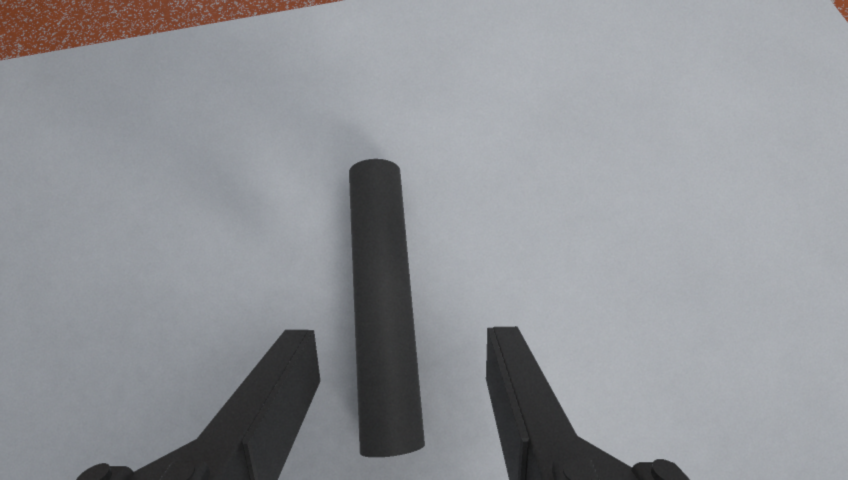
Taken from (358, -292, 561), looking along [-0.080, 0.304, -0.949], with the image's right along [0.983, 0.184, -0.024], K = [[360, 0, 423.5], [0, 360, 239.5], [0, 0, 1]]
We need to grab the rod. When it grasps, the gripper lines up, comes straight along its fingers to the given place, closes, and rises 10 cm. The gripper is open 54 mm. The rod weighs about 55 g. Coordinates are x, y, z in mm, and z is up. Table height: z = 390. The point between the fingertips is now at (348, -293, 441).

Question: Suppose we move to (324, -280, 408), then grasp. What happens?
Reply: It's held firmly, and lifts cleanly.
